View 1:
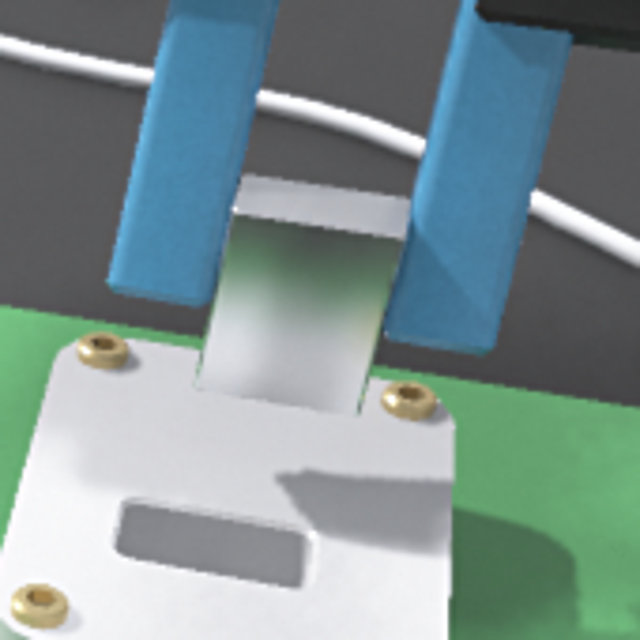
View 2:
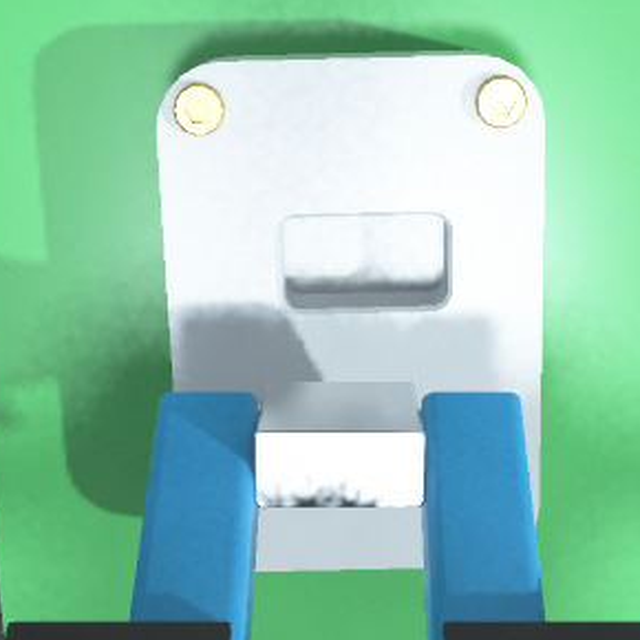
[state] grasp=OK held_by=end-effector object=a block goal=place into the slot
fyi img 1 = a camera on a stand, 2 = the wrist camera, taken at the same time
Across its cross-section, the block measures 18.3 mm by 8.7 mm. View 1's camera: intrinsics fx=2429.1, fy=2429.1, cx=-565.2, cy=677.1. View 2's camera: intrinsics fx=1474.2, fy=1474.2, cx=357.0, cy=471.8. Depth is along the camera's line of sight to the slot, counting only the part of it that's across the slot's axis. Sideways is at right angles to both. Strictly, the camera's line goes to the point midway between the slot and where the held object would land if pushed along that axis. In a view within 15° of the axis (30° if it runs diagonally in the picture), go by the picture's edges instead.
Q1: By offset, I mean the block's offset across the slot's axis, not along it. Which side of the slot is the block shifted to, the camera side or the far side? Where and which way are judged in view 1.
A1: The far side, 16.8 mm.
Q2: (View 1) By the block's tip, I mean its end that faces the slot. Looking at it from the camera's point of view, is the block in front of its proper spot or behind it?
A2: behind
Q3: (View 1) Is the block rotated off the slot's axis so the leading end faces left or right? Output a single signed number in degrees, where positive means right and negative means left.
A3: 0.3
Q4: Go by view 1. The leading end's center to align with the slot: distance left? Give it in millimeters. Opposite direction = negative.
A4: 2.6
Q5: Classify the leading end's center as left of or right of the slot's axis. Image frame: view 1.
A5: right
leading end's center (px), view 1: (278, 384)
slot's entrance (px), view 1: (215, 541)
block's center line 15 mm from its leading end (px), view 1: (306, 271)
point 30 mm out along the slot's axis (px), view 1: (271, 310)
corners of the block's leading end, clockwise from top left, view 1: (201, 351), (364, 378), (358, 420), (191, 391)
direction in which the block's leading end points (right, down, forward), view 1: [0.02, 0.76, 0.65]
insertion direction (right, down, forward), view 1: [0.01, 0.78, 0.63]
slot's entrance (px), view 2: (364, 263)
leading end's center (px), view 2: (340, 416)
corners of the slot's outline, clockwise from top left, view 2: (278, 219), (448, 215), (448, 306), (282, 310)
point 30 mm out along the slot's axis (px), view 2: (366, 313)
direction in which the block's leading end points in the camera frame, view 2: [-0.01, -0.28, 0.96]
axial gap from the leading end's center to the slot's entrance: 11.5 mm
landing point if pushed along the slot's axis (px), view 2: (341, 391)
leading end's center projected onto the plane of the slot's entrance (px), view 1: (257, 468)
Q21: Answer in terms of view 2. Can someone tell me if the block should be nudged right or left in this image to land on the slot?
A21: It should be nudged right.
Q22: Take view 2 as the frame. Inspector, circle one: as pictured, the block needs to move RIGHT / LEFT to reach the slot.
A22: Right
